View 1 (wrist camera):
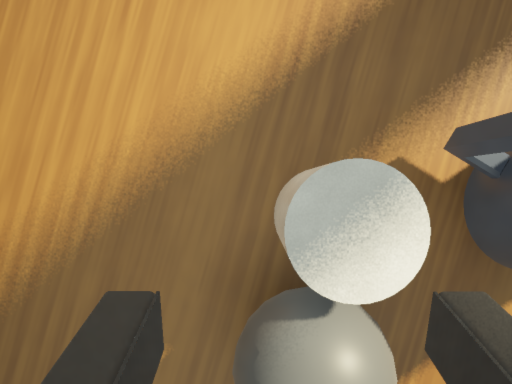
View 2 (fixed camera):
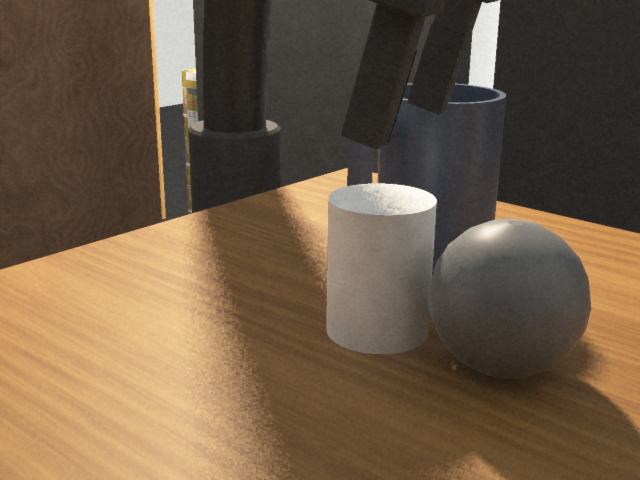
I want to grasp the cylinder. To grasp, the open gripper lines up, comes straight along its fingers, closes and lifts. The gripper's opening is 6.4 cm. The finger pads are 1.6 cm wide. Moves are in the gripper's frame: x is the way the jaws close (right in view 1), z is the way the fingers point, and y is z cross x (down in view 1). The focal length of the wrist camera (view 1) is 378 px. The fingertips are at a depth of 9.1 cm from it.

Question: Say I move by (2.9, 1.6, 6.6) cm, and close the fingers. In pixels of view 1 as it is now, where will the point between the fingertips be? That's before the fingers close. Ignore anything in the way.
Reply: (347, 258)

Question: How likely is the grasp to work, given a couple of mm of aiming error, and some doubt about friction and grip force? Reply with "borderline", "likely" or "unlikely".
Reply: likely
